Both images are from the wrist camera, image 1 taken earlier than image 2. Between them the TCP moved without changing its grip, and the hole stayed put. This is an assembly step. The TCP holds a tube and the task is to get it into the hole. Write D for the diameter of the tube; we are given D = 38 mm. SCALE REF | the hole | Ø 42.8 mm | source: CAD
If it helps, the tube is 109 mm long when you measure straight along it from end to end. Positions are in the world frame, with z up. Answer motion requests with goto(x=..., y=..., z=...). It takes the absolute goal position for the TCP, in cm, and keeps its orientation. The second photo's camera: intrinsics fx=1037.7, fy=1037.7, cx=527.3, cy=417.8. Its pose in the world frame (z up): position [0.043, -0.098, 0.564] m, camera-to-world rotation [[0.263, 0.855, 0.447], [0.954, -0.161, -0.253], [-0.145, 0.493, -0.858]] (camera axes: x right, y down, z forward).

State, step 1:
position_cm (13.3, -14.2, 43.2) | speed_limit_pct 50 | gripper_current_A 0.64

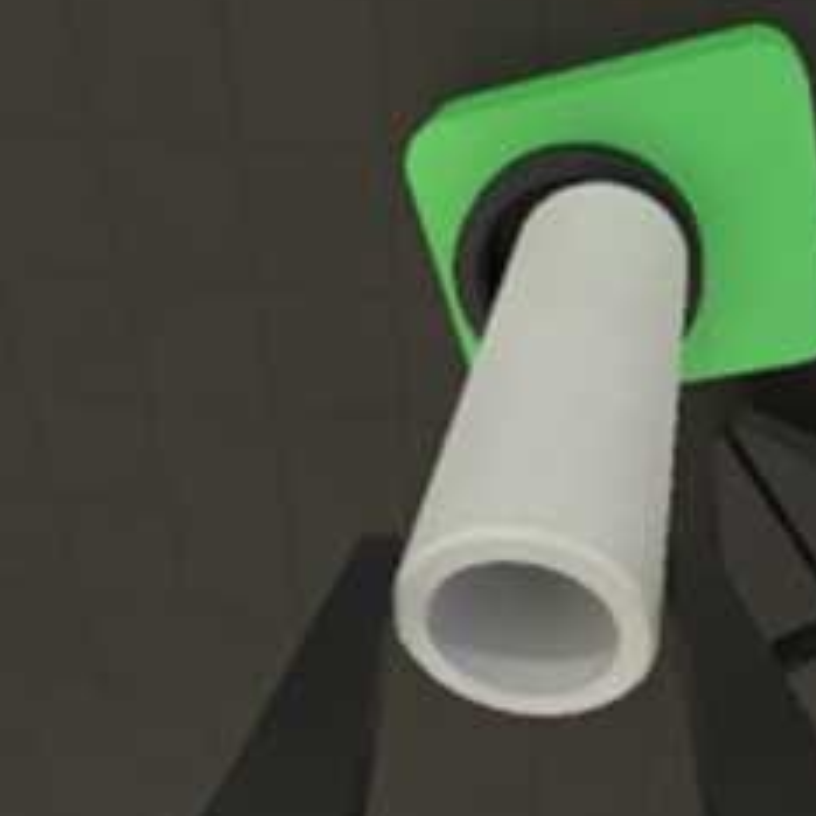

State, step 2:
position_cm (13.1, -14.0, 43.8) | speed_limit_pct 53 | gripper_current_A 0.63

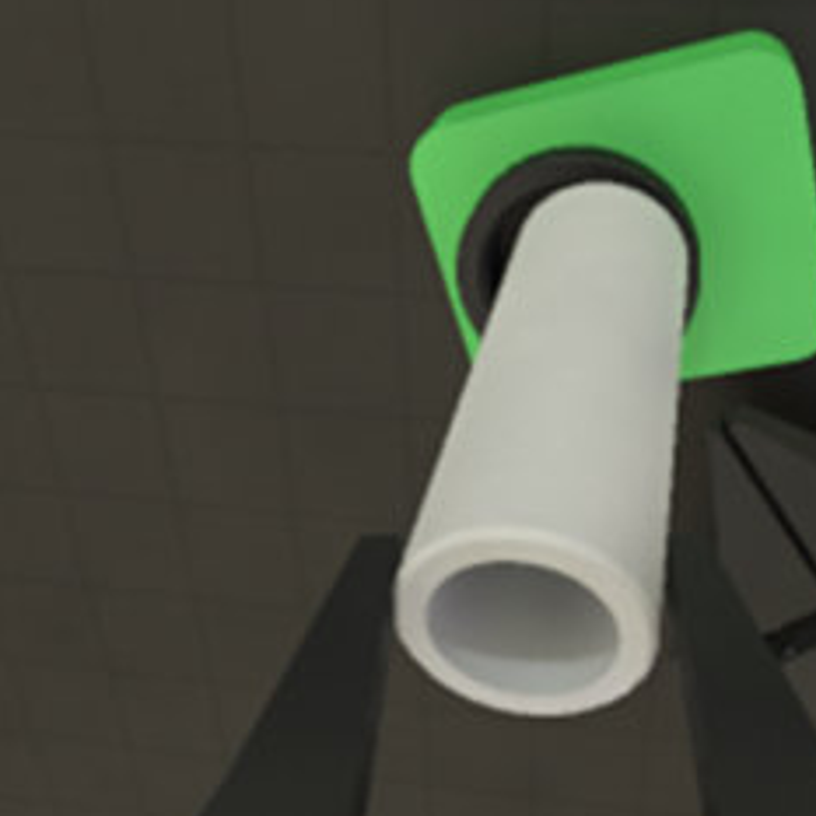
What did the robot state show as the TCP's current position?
(13.1, -14.0, 43.8)
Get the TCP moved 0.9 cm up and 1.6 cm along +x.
goto(x=14.7, y=-14.0, z=44.7)
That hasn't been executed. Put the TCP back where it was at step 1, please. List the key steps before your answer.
Now at (13.1, -14.0, 43.8)
Move by (0.2, -0.2, -0.6)
x: 13.1 + 0.2 = 13.3
y: -14.0 - 0.2 = -14.2
z: 43.8 - 0.6 = 43.2
So: goto(x=13.3, y=-14.2, z=43.2)
